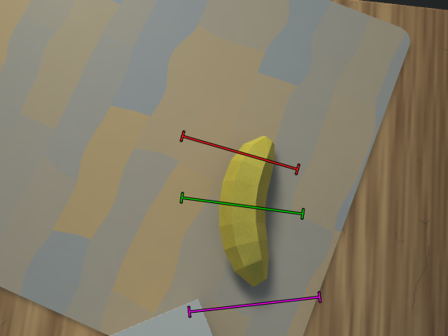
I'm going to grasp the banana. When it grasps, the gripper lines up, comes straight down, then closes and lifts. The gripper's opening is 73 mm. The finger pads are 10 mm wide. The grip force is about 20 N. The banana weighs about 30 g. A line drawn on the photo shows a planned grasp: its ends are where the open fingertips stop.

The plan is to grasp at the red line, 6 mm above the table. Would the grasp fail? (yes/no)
no
